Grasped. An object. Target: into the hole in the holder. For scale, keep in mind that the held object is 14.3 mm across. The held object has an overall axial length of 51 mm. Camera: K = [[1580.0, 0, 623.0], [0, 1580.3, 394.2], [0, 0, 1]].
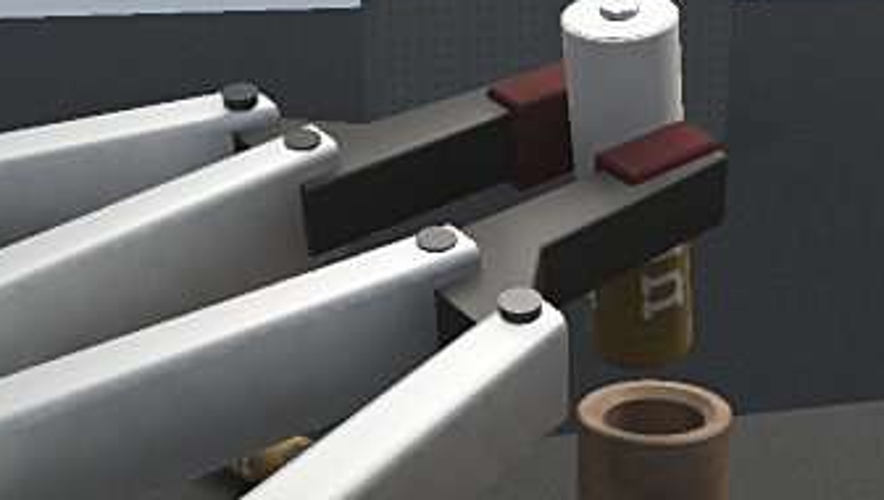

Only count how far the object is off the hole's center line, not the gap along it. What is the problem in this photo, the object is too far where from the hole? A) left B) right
A
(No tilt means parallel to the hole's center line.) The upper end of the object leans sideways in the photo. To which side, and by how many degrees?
Left, 4°
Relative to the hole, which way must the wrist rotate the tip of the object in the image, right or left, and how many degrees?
Left, 4 degrees
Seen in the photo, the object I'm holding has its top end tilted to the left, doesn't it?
Yes
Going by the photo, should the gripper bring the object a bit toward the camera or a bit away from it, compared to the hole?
A bit away from the camera, 6 mm.
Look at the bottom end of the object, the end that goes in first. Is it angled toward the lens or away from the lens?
away
